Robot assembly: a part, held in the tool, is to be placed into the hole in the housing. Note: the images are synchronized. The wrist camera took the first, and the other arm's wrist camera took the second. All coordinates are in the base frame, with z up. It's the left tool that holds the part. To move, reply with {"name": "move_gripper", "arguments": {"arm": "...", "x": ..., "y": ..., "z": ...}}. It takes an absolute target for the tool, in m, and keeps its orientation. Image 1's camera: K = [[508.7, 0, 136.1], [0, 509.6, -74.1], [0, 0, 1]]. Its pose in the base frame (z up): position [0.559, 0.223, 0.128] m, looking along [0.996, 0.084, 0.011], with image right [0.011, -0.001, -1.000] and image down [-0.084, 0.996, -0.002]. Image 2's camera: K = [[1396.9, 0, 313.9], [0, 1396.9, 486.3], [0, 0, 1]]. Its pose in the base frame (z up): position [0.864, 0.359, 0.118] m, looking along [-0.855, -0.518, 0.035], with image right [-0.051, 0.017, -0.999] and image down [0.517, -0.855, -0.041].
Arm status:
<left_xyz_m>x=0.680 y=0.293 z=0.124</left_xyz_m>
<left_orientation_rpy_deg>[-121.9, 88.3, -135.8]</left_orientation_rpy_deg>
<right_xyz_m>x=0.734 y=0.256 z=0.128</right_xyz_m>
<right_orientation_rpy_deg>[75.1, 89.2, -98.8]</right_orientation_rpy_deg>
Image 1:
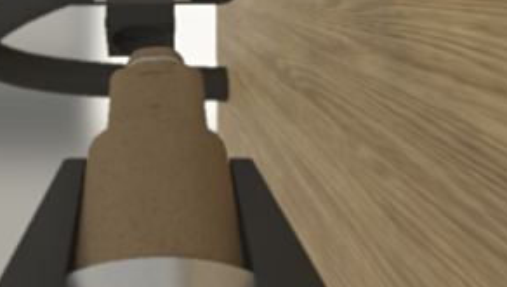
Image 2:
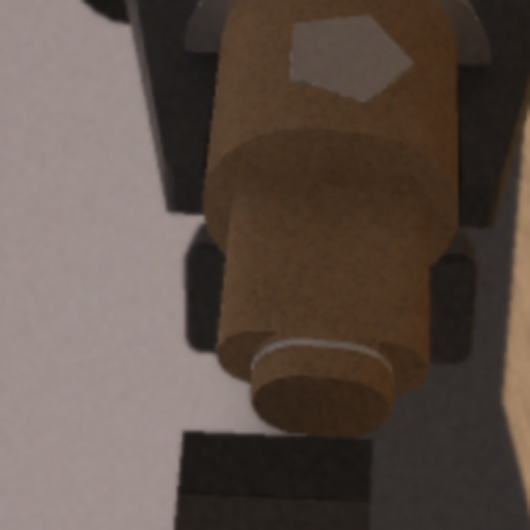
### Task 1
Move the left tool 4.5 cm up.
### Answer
{"name": "move_gripper", "arguments": {"arm": "left", "x": 0.680, "y": 0.293, "z": 0.169}}
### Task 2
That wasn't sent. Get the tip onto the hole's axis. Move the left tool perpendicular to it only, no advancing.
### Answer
{"name": "move_gripper", "arguments": {"arm": "left", "x": 0.680, "y": 0.293, "z": 0.129}}
